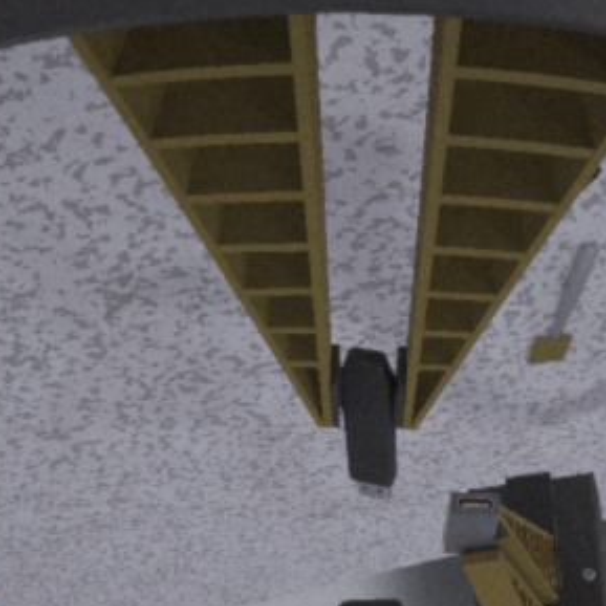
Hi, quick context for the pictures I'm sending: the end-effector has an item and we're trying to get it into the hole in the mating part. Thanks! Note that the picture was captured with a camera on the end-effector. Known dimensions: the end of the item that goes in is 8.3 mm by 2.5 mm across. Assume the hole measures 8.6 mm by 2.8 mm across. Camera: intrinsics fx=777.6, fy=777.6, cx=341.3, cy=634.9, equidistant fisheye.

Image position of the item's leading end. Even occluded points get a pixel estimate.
(374, 494)
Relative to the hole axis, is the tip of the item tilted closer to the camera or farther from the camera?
closer
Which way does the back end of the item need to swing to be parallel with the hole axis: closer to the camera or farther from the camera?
closer
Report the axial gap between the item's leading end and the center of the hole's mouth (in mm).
4 mm
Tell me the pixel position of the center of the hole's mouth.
(475, 503)
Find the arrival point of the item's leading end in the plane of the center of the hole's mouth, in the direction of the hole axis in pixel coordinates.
(374, 501)
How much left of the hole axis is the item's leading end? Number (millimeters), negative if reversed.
25
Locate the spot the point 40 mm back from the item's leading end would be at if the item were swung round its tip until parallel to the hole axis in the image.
(374, 396)
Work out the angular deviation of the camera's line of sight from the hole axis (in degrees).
29 deg
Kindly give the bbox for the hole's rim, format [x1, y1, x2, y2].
[458, 498, 492, 508]
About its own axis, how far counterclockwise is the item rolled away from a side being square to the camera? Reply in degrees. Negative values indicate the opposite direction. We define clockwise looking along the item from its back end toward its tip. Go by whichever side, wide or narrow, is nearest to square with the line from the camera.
-18
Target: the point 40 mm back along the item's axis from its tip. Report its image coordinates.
(366, 374)
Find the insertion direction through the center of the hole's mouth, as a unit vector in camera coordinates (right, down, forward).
[0.04, 0.32, 0.95]
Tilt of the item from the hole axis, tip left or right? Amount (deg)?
right, 3 deg
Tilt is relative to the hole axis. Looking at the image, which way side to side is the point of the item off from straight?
Right
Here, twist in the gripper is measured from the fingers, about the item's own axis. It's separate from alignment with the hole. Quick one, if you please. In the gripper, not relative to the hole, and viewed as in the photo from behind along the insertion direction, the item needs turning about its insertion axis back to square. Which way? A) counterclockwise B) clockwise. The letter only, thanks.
A
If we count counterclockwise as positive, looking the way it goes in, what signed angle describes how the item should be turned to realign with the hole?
15°
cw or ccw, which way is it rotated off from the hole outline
cw
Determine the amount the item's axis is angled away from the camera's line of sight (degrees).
38 deg
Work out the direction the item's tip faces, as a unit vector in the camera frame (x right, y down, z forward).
[0.07, 0.46, 0.89]
